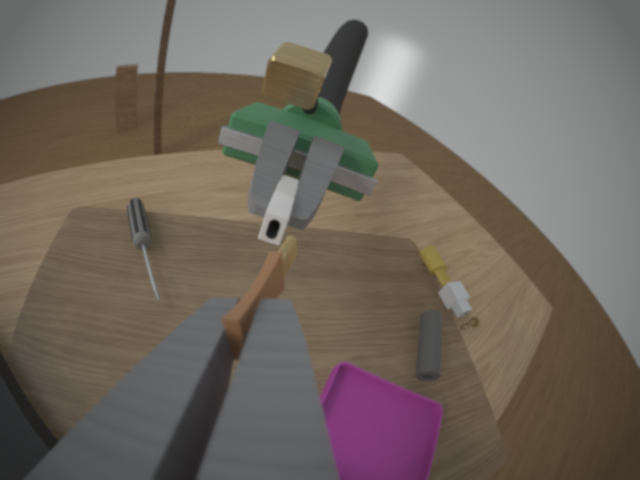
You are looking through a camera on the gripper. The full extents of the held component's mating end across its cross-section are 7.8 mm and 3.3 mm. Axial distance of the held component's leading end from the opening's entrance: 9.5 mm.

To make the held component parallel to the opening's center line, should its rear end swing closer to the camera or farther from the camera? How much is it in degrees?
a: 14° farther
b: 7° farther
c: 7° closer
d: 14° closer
b
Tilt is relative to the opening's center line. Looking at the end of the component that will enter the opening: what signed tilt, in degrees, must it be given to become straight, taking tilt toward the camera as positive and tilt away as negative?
7°
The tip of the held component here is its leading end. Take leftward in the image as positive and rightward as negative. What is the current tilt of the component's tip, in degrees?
-10°
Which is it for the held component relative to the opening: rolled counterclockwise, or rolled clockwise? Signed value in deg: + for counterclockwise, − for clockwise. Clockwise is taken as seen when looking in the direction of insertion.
22
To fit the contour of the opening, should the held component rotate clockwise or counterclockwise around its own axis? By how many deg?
22° clockwise
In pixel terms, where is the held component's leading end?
(292, 246)
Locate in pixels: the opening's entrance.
(273, 229)
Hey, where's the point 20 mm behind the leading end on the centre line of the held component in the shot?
(272, 278)
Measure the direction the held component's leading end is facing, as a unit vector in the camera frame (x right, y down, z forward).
[0.17, -0.41, 0.89]
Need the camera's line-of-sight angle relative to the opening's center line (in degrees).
34
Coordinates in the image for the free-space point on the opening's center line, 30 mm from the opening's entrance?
(254, 288)
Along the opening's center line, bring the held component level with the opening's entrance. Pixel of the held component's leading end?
(295, 230)
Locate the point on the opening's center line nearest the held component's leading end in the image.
(267, 244)
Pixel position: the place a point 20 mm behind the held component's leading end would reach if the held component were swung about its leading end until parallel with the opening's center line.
(283, 289)
